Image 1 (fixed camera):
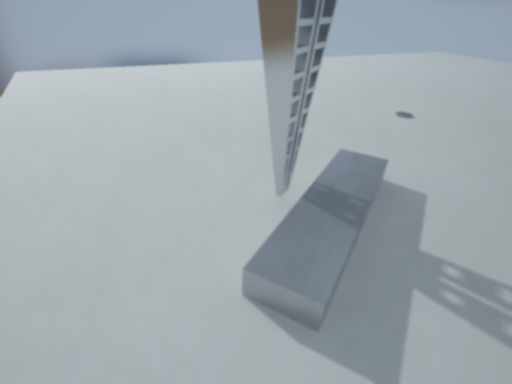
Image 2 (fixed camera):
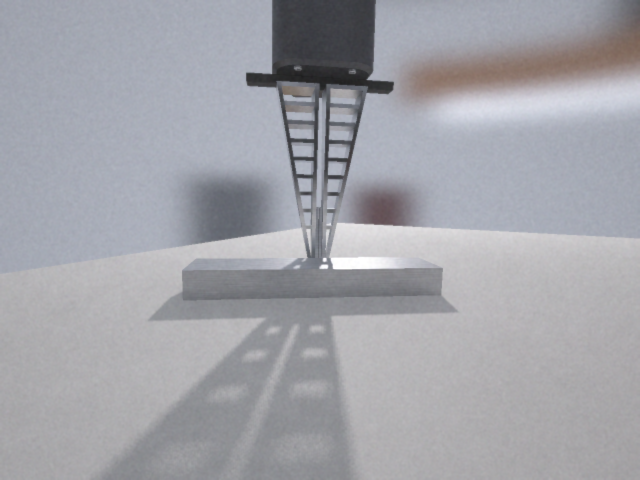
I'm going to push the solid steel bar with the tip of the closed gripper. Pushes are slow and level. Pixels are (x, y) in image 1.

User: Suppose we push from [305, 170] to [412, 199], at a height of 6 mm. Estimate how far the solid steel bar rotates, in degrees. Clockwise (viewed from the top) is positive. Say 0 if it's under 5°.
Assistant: 40
